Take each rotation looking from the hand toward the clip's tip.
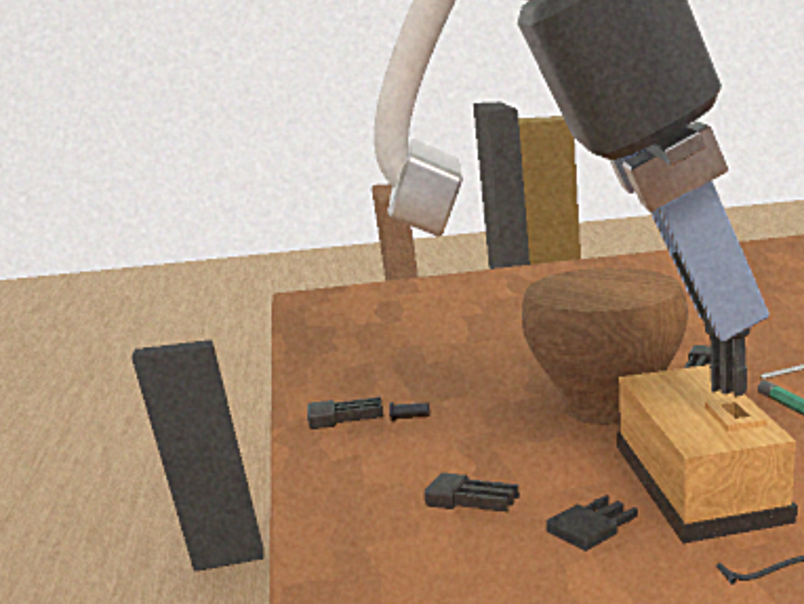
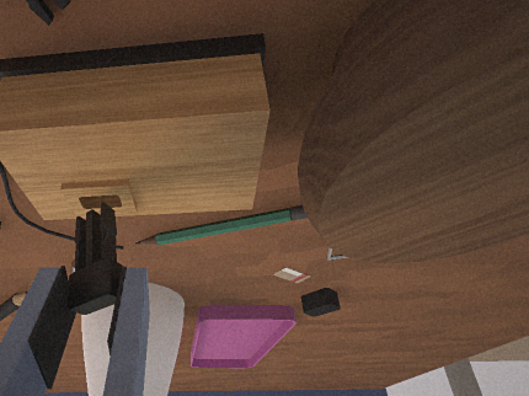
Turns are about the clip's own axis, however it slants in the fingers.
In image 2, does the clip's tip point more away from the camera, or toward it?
away
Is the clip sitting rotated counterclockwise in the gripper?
yes
